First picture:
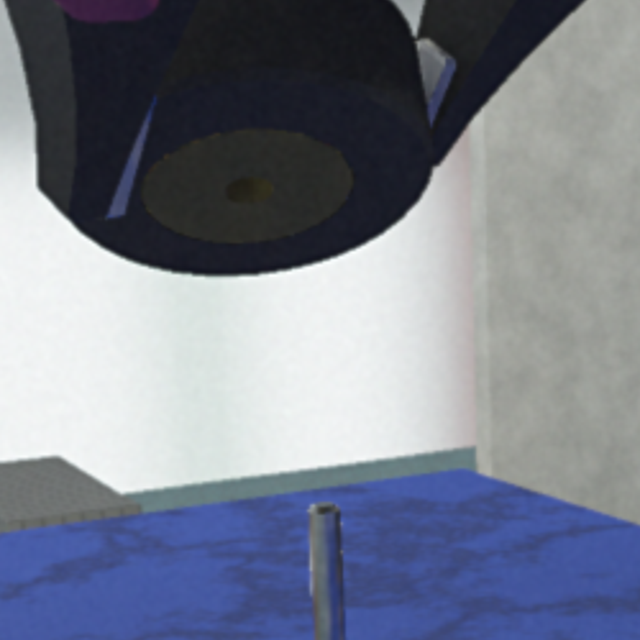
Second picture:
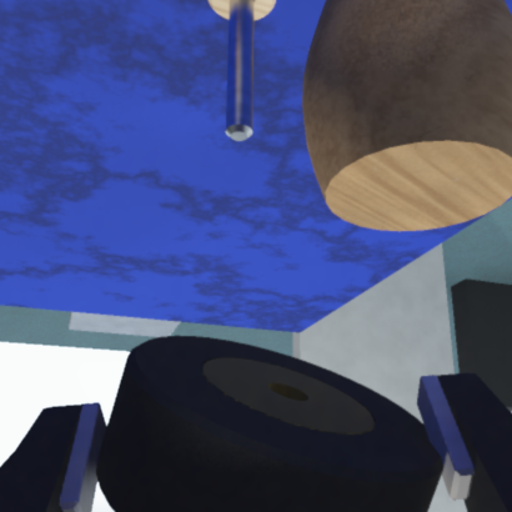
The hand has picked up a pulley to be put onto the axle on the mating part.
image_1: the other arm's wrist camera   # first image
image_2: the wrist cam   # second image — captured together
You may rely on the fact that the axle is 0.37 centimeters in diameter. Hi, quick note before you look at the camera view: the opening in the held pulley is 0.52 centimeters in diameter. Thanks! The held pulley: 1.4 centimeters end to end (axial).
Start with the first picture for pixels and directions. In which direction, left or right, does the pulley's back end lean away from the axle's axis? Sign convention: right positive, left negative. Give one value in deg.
-4
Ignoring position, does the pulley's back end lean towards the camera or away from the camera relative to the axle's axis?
Away
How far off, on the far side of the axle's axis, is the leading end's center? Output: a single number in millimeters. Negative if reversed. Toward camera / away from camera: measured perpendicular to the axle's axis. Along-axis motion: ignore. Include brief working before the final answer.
The first picture: leading end at (248, 190), axle at (323, 504)
The second picture: leading end at (288, 391), axle at (239, 136)
Let g be the gap along the axis, d the offset away from the first picture's camera, and s the offset to the right in the first picture
s ≈ -6.4 mm
In the first picture it looks 33.3 mm out along the axis: 0.97 g + 0.22 d = 33.3
In the second picture it looks 6.7 mm across the axis (right is positive): -0.63 d - 0.78 s = 6.7
Solving: g = 34.9 mm, d = -2.7 mm
So: -2.7
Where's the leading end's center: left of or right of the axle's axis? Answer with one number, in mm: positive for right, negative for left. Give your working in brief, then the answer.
Leading end at (248, 190), axle at (323, 504)
Gap along the axis ≈ 34.8 mm
Pushed straight on, it lands at (266, 512)
Its miss has a component of 57.2 px left
Scale that way ≈ 9.0 px/mm
Offset = 57.2 / 9.0 = 6.4 mm
So: -6.4
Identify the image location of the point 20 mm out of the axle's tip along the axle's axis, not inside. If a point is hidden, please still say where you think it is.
(315, 326)
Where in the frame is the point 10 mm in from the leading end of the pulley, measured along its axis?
(239, 109)
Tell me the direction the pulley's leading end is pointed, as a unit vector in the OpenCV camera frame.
[0.14, 0.94, -0.32]
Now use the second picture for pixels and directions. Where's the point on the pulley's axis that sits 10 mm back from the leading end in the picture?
(264, 465)
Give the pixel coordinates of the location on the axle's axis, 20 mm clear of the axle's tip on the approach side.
(236, 272)
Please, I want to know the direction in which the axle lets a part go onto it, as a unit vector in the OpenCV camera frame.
[0.00, -0.95, 0.32]
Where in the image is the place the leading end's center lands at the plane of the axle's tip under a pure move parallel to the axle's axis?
(286, 145)
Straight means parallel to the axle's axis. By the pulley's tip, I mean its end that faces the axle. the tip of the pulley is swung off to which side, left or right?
right
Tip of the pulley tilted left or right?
Right
